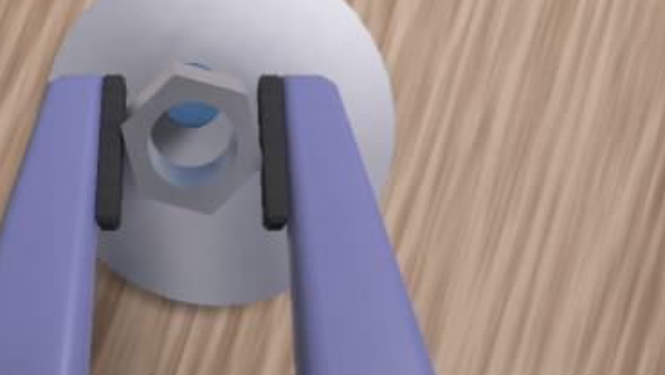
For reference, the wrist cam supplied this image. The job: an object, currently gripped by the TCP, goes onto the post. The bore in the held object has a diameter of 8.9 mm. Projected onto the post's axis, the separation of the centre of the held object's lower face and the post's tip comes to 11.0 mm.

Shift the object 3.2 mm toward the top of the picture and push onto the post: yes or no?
No. Tilt the object's back end 13 deg toward the top of the picture, pivoting on its leading end. Then make that move, and slide it straight on.
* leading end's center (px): [191, 126]
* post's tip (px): [191, 95]
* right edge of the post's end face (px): [223, 95]
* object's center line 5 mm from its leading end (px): [192, 140]
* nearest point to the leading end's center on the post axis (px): [191, 95]
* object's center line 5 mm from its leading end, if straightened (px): [191, 128]
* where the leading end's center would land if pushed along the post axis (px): [191, 122]
